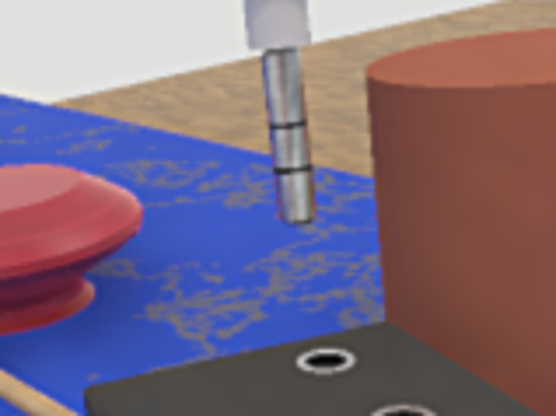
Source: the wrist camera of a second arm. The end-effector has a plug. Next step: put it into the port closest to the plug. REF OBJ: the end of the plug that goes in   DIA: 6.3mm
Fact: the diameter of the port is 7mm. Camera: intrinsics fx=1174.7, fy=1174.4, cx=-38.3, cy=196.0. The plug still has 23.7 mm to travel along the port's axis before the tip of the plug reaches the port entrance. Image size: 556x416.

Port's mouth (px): x=325, y=360
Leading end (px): x=298, y=222
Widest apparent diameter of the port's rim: 43 px
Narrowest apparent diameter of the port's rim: 16 px
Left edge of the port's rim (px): x=304, y=362
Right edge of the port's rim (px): x=347, y=359
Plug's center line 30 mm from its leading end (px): x=279, y=46
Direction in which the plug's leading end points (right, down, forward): [0.14, 0.98, 0.14]
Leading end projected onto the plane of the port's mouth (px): x=311, y=352
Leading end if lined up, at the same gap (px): x=313, y=228
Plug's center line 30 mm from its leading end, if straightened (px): x=281, y=48
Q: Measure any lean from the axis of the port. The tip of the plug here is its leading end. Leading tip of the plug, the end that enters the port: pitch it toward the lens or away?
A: Away
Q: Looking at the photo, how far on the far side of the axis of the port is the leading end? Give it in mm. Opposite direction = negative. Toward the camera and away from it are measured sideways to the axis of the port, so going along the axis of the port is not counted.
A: 4.2
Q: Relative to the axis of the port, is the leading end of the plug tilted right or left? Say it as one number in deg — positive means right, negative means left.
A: 1
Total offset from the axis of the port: 4.8 mm
